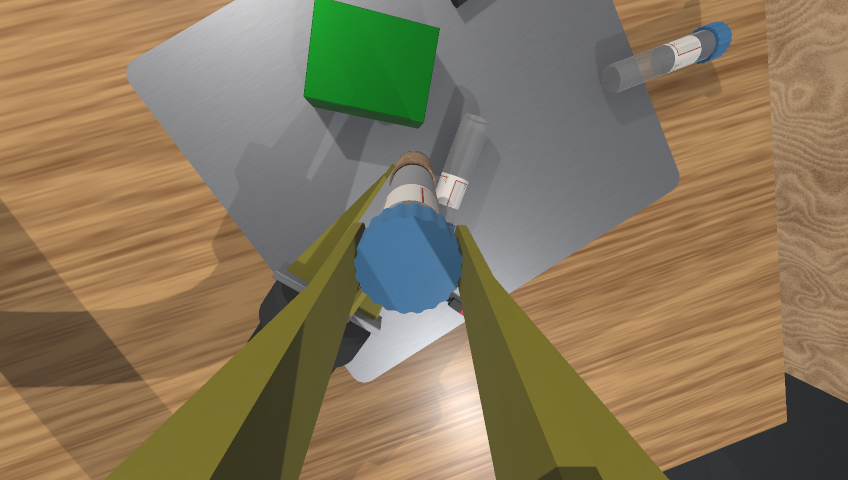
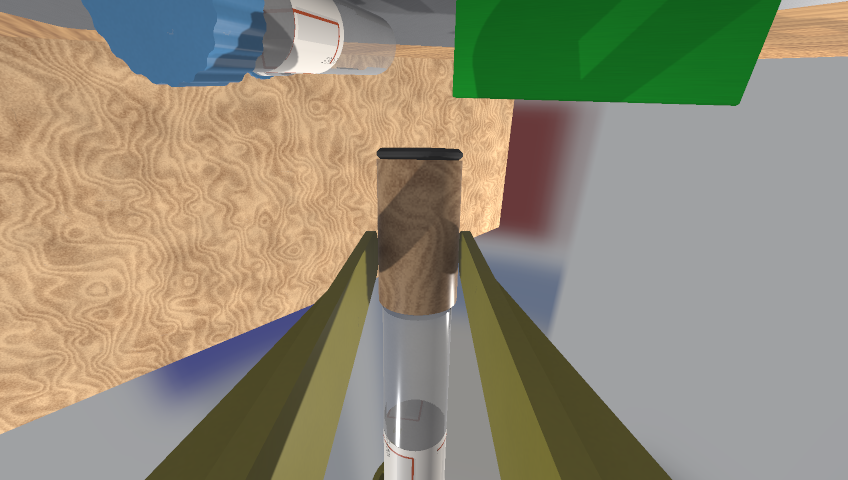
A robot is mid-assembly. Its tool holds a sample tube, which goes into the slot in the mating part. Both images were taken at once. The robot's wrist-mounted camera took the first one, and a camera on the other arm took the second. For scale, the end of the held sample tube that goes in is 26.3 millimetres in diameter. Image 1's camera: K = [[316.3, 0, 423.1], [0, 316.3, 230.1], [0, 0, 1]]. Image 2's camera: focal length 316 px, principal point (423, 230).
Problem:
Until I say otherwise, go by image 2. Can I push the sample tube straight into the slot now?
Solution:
Yes. It's lined up and straight, so guide it straight in.
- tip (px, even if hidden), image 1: (412, 185)
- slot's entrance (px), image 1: (412, 184)
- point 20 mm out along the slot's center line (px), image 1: (412, 192)
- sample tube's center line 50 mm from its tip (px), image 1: (411, 208)
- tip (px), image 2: (417, 301)
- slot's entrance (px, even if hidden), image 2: (417, 296)
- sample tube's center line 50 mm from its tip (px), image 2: (415, 412)
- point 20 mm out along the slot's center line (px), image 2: (417, 344)
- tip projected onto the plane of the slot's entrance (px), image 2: (417, 296)
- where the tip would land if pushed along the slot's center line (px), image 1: (412, 184)
